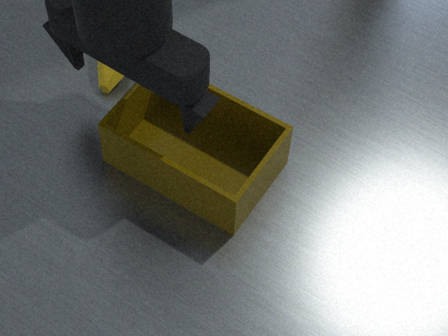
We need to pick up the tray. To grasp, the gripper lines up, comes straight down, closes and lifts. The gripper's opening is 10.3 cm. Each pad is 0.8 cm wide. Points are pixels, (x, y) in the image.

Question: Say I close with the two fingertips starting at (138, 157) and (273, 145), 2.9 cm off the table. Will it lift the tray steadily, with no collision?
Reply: No.
